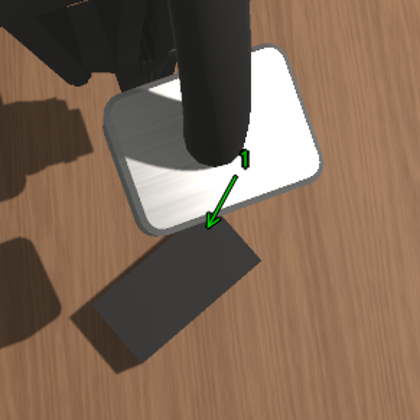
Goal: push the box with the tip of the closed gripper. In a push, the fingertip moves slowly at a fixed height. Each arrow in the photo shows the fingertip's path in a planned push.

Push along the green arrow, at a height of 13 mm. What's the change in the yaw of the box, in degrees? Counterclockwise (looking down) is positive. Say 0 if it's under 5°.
0
